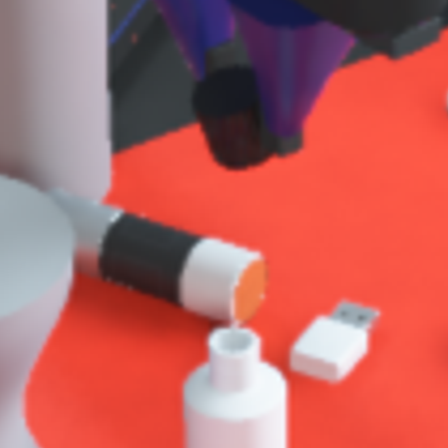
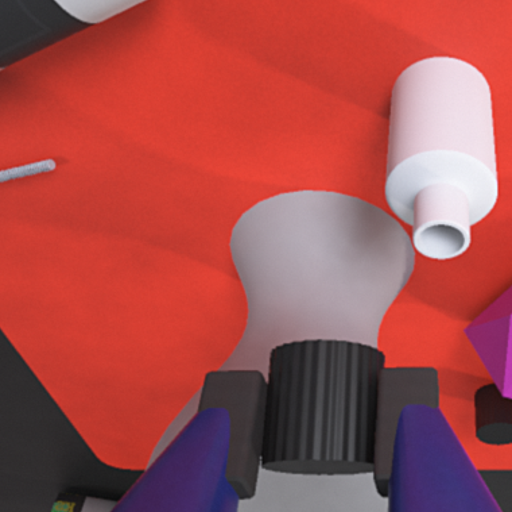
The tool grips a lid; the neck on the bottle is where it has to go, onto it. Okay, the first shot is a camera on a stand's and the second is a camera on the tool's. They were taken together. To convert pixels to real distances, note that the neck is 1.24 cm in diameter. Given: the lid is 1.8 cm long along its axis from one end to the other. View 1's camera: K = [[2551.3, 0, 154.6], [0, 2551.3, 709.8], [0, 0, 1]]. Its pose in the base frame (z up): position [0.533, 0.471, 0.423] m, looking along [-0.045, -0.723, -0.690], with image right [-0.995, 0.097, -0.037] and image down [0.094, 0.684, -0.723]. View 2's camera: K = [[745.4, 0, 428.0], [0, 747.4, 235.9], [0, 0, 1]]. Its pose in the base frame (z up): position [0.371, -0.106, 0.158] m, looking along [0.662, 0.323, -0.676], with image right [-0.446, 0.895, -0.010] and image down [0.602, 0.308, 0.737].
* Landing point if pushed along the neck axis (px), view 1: (248, 283)
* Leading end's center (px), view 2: (328, 355)
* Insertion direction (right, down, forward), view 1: [0.04, 0.72, 0.69]
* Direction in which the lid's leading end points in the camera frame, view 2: [0.00, -0.91, 0.41]
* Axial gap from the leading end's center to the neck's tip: 40.8 mm
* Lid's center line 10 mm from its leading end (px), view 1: (235, 114)
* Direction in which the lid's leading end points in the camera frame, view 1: [0.29, 0.56, 0.78]
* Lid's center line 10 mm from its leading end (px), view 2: (324, 418)
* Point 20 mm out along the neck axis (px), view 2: (441, 315)
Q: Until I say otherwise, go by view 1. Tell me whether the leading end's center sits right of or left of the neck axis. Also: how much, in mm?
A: 4.2 mm right
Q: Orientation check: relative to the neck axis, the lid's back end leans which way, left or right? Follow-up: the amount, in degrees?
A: 15 degrees left
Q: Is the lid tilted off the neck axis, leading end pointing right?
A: Yes
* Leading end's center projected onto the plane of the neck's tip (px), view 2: (348, 182)
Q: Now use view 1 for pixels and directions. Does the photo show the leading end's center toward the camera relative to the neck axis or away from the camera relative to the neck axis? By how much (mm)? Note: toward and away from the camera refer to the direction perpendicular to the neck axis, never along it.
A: 25.0 mm away
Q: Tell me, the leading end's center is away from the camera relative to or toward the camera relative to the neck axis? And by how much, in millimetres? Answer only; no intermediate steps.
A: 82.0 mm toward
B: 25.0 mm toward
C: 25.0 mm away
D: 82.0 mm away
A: C
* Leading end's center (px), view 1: (246, 144)
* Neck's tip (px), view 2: (441, 240)
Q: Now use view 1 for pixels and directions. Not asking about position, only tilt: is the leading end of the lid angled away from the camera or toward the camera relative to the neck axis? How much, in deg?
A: 11 degrees away
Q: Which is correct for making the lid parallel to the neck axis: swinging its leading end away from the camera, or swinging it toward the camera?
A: Toward
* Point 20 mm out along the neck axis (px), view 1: (231, 273)
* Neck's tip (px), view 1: (233, 341)
